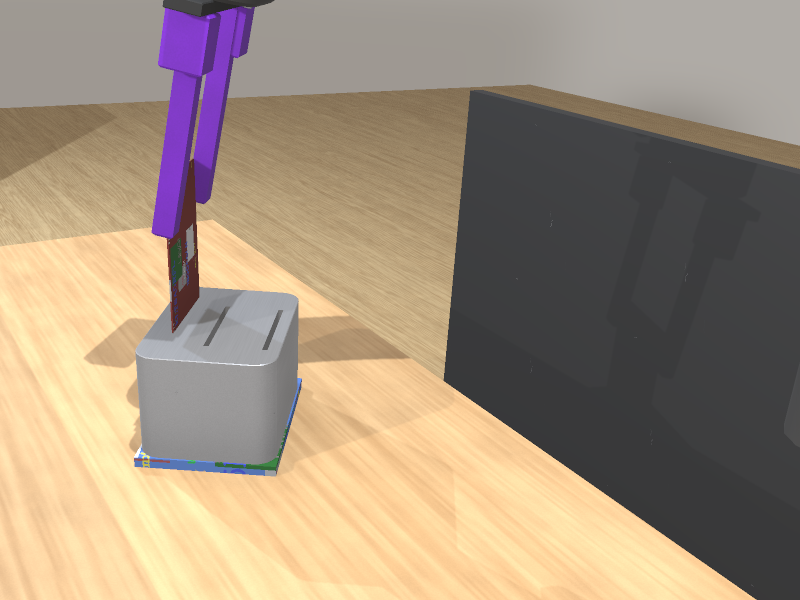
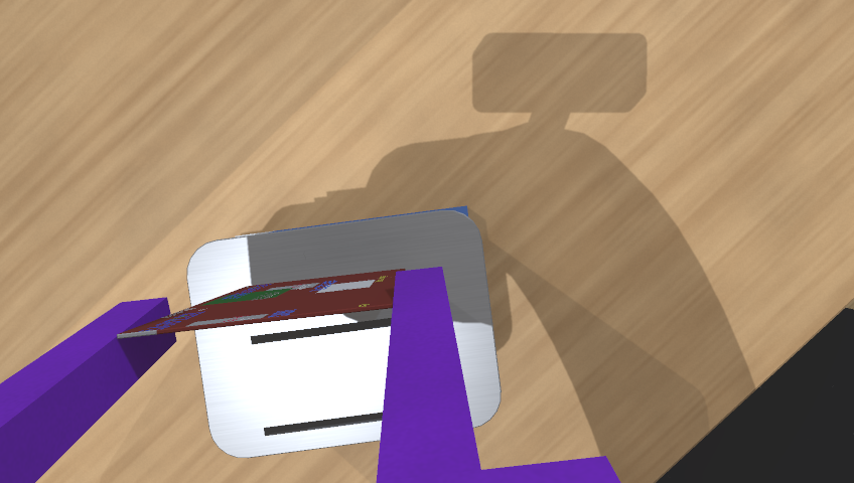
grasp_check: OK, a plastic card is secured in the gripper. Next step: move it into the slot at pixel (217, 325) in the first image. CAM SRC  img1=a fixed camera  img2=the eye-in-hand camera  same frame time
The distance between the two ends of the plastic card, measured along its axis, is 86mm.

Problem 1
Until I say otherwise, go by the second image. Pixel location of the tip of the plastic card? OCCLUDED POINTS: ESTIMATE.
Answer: (326, 278)
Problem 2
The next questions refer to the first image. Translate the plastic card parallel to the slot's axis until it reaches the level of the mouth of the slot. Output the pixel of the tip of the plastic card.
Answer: (186, 321)
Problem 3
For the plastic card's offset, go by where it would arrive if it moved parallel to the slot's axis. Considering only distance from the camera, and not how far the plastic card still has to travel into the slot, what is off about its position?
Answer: It is too far from the camera
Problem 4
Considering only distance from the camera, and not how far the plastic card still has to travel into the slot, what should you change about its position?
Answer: Move it closer to the camera
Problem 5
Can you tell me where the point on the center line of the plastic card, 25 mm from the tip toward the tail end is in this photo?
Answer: (184, 274)
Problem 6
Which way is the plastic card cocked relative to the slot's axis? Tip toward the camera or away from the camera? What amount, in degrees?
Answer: 0 deg
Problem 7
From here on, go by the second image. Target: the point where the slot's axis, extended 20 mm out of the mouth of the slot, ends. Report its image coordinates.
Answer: (320, 342)
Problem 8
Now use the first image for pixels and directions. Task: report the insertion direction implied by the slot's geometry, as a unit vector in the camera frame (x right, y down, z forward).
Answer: [-0.06, 0.92, 0.39]
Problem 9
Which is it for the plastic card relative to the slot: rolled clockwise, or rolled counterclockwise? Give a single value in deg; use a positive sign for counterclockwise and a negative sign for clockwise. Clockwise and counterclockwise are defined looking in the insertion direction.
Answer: -1
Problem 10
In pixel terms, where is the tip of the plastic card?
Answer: (186, 314)
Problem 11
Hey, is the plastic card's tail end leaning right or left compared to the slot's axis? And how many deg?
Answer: 0 deg
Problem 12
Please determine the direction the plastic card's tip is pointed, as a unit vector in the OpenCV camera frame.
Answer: [-0.05, 0.92, 0.39]
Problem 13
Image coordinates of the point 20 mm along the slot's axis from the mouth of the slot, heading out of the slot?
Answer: (216, 293)
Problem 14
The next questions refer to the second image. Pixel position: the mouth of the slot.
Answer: (330, 330)
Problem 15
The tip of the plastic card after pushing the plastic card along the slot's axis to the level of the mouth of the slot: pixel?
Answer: (328, 276)
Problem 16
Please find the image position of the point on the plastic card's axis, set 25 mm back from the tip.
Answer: (312, 286)
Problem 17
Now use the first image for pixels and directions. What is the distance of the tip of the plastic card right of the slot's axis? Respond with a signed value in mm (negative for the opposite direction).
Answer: -17
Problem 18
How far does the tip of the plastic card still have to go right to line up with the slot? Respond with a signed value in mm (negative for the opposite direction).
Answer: +17
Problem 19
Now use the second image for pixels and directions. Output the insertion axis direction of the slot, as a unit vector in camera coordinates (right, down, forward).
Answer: [-0.01, -0.04, 1.00]
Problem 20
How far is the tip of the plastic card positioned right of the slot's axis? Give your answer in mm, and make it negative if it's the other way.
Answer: -1
